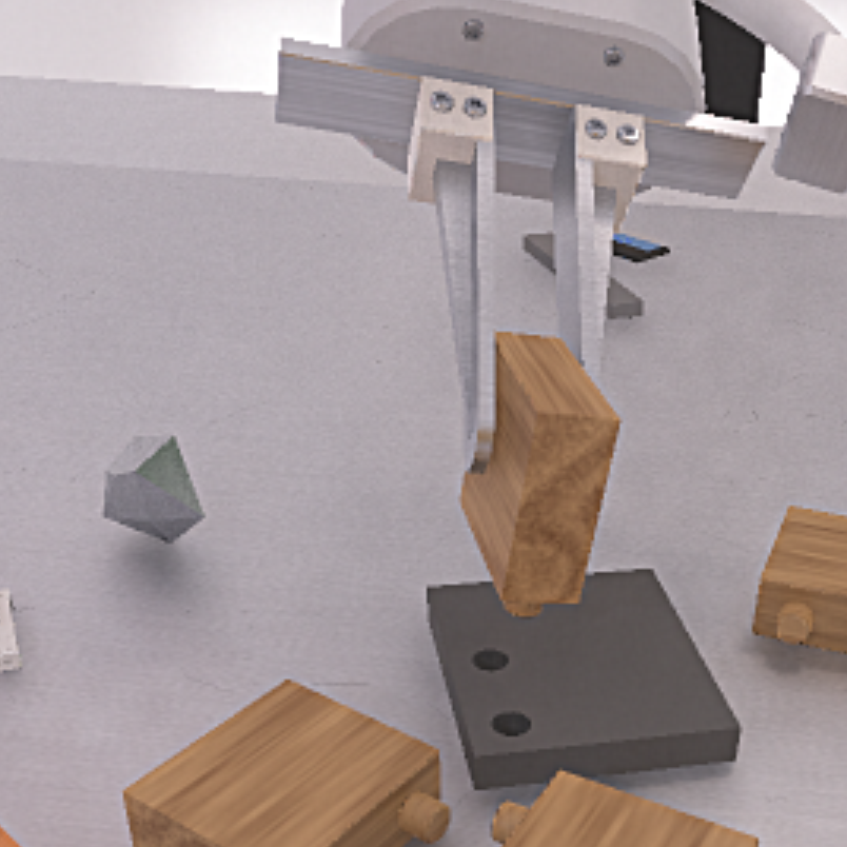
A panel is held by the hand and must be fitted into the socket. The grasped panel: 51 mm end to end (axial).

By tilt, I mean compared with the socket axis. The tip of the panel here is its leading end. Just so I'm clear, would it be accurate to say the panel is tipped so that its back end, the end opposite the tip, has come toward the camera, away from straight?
No
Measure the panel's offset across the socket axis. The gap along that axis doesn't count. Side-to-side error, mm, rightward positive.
1.4 mm
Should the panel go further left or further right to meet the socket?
left
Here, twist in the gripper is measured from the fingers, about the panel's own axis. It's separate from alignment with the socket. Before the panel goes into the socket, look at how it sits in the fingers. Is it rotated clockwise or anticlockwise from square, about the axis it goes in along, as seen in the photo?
It's rotated anticlockwise from square.
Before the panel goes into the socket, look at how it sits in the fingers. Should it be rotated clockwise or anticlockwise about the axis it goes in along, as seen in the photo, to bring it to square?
It should be rotated clockwise.
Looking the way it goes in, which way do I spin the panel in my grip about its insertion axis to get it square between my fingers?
Clockwise
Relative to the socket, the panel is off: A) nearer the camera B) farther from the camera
B
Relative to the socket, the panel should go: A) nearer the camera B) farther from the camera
A
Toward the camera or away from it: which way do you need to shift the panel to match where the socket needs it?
Toward
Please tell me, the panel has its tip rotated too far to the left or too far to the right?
Too far to the left.
